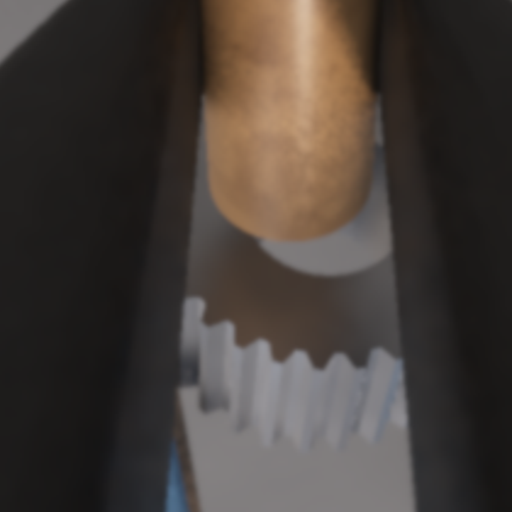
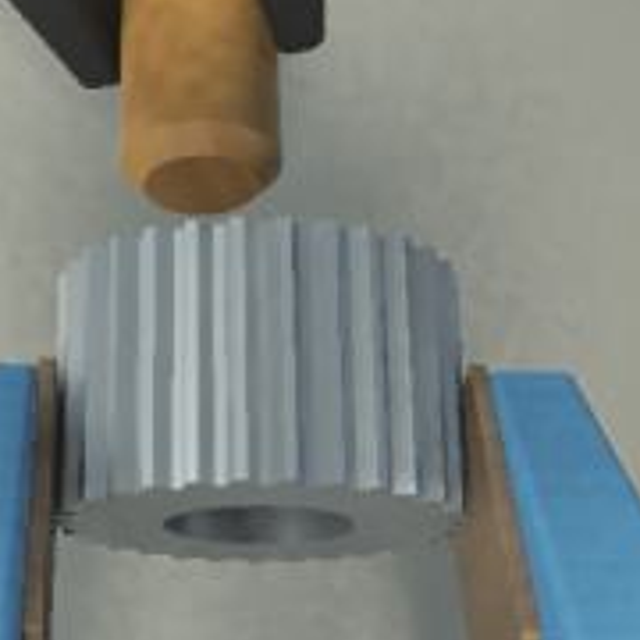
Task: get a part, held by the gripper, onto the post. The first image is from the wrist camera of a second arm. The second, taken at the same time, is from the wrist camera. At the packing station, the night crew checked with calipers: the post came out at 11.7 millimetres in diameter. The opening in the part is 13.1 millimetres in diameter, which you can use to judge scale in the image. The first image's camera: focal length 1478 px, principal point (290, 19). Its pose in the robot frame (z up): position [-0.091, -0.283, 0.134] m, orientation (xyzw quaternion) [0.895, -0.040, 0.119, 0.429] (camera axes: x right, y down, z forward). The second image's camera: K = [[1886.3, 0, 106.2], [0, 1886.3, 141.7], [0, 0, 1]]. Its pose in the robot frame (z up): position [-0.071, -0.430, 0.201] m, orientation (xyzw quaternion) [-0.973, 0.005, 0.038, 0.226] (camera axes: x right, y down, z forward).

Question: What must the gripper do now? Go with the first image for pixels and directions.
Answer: Swing the part's tail end 3.5° right and 9.8° toward the camera, pivoting on its leading end. Shift the part 2.6 mm left and 4.4 mm toward the camera. Then guide it straight on.
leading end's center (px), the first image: (326, 197)
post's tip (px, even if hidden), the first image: (290, 191)
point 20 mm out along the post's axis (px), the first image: (290, 347)
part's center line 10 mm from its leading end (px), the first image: (316, 257)
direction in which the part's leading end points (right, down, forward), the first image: [0.06, -0.59, -0.81]
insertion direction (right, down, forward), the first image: [0.00, -0.72, -0.70]
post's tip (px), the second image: (201, 186)
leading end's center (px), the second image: (256, 285)
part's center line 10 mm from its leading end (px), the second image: (258, 423)
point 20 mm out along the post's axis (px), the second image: (204, 447)
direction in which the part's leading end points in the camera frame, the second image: [0.02, -0.92, 0.38]
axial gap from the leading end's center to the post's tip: 6.1 mm
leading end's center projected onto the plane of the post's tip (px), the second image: (254, 210)
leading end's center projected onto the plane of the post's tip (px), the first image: (327, 145)
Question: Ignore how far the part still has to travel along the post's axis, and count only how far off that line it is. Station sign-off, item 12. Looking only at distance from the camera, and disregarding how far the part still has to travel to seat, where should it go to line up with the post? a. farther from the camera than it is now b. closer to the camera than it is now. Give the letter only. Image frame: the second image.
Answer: b
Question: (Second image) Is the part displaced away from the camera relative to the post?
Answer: Yes
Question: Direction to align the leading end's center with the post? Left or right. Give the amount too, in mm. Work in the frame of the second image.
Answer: 3.8 mm left
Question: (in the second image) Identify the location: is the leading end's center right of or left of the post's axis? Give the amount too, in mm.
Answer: 3.8 mm right
